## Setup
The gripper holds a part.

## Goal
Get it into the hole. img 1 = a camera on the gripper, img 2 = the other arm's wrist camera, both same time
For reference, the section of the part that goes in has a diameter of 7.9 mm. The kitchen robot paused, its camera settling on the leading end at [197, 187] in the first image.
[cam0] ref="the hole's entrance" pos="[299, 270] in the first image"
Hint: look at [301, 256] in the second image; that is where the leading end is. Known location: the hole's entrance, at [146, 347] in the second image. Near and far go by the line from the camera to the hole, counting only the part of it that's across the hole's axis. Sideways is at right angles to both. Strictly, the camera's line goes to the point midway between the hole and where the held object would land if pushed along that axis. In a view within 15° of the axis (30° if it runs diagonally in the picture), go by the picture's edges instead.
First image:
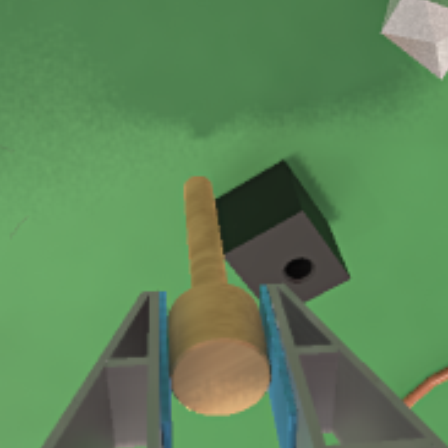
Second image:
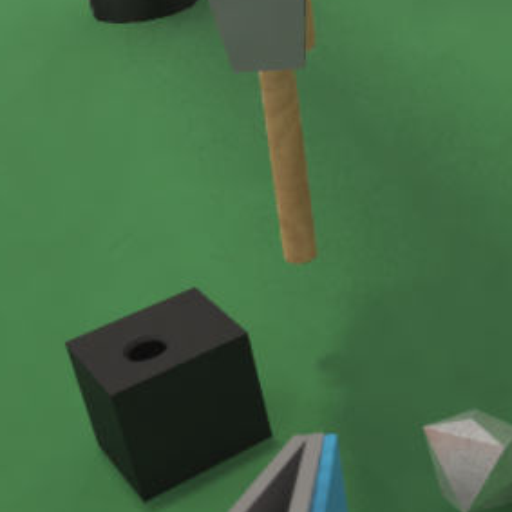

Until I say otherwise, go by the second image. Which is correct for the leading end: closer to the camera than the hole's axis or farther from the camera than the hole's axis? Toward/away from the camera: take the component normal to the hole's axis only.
Farther
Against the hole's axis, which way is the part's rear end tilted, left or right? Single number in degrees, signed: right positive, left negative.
4
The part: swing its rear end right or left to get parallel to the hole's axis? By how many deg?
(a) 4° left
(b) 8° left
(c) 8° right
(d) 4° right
a
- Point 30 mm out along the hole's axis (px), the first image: [322, 345]
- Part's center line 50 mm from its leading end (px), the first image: [212, 306]
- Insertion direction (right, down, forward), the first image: [-0.08, -0.50, 0.86]
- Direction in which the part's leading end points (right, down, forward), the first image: [-0.06, -0.45, 0.89]
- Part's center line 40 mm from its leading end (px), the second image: [281, 103]
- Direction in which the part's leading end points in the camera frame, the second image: [0.02, 0.90, 0.44]
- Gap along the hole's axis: 0.4 mm
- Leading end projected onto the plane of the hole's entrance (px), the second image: [301, 258]
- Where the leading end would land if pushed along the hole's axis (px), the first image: [197, 186]
